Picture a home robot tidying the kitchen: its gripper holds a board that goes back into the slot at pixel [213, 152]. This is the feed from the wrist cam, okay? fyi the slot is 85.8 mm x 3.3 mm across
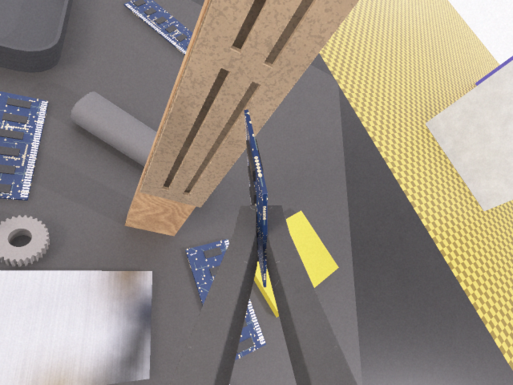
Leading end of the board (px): (250, 180)
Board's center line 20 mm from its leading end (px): (257, 217)
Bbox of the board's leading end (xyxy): [244, 113, 254, 222]
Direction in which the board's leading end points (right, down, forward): [-0.17, -0.81, 0.56]
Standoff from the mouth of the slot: 7.5 mm
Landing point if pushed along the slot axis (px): (251, 167)

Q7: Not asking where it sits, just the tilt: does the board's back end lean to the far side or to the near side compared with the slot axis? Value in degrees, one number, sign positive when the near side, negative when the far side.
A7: 5

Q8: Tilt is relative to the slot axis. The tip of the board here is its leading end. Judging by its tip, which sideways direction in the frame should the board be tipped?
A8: Right

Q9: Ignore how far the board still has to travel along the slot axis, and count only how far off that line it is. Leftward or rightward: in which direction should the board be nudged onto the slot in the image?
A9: Leftward

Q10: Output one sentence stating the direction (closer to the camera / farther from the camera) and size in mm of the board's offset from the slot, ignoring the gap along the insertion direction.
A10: The board is 8.7 mm farther from the camera.

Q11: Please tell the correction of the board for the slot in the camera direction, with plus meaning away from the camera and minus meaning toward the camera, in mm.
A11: -8.7 mm

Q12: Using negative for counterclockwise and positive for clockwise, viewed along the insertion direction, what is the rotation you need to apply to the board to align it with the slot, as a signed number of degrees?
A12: +28°

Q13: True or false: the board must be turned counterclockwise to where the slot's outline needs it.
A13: False
